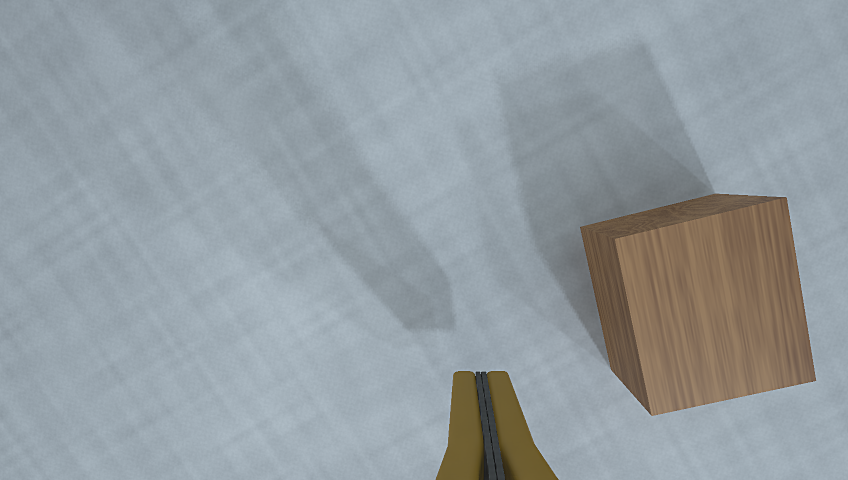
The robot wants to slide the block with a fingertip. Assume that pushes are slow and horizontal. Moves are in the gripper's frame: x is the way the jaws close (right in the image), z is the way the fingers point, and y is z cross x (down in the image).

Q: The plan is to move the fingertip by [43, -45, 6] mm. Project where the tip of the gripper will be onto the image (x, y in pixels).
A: [632, 240]

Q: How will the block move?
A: It slides, and turns clockwise by about 30° (seen from above).
